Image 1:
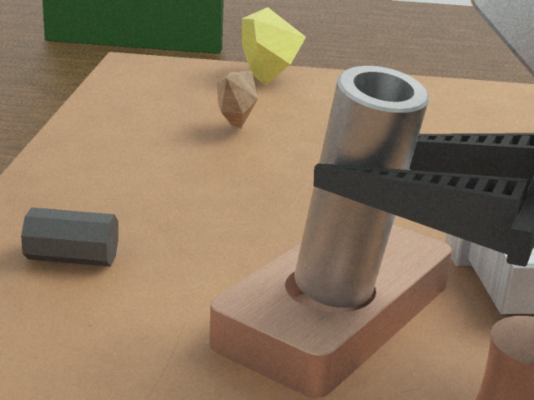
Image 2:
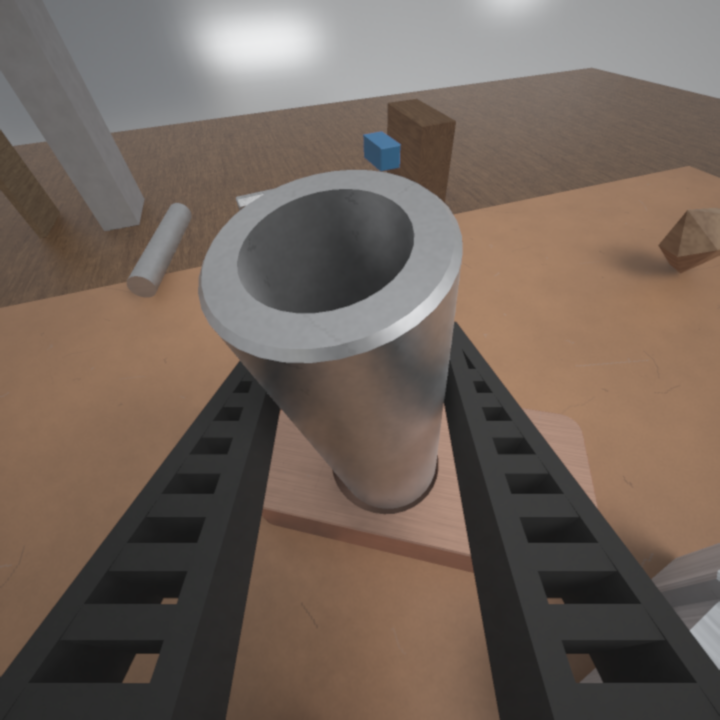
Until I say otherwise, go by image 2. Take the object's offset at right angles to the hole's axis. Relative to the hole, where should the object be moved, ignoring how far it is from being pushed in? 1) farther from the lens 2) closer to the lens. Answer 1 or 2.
1
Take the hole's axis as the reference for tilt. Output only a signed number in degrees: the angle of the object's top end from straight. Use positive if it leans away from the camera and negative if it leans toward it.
-9.4
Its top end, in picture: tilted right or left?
left
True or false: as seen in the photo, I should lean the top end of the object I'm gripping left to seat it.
False
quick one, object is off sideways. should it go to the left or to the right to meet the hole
to the left
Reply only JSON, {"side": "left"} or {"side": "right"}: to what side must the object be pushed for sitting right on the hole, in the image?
{"side": "left"}
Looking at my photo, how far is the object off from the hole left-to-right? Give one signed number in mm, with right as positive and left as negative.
+0.8 mm
